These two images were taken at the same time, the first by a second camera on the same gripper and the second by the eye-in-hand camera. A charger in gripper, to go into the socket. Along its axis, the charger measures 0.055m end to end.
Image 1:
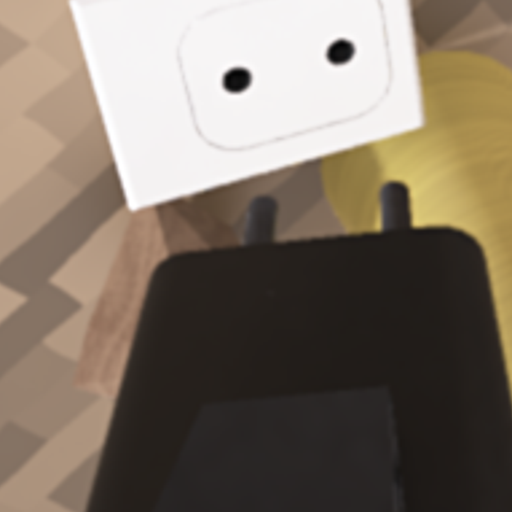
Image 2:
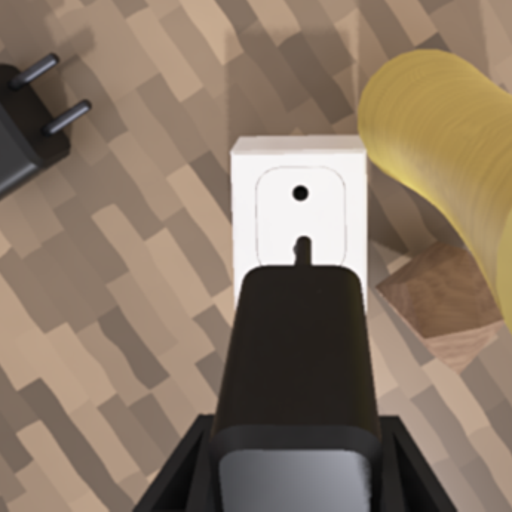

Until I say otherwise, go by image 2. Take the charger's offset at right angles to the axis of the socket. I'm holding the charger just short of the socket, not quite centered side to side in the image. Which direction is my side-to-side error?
Rightward.
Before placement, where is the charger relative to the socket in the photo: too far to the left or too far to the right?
It's too far to the right.
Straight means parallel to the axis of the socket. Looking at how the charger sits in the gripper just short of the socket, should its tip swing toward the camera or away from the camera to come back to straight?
Its tip should swing 14.4° away from the camera.
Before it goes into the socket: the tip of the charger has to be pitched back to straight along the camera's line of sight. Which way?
Away from the lens
